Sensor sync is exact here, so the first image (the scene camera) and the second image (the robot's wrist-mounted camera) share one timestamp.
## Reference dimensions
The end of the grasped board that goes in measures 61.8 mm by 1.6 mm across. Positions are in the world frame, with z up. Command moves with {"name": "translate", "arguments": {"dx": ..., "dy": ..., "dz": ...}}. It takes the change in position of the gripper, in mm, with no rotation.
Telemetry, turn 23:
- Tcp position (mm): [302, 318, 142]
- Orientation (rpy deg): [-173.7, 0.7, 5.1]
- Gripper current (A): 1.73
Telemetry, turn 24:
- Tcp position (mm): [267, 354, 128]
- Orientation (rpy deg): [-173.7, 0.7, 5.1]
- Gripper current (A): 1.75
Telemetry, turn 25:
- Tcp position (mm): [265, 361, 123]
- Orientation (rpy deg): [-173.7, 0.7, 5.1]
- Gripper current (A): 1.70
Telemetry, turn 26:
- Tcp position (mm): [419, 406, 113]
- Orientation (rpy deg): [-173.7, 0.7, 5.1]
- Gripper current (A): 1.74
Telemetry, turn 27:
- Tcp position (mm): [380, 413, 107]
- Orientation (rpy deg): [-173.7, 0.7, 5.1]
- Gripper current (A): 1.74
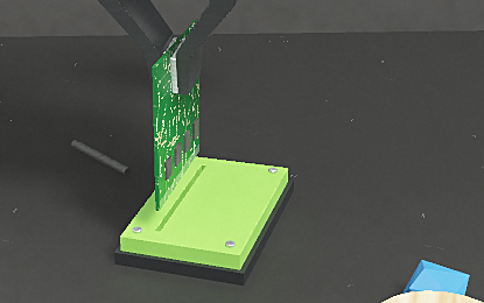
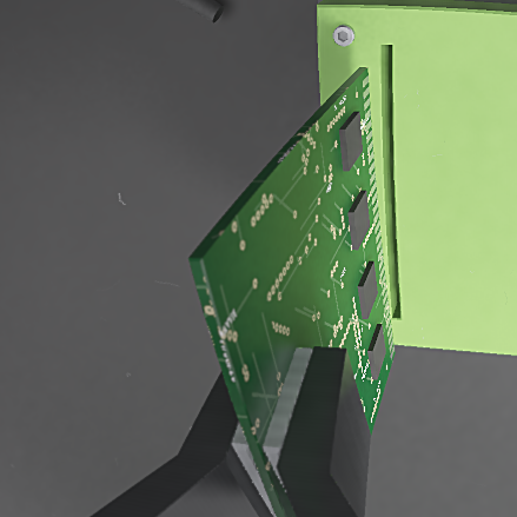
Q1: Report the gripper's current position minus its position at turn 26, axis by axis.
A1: [-39, 7, -6]

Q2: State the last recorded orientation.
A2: [-173.7, 0.7, 5.1]
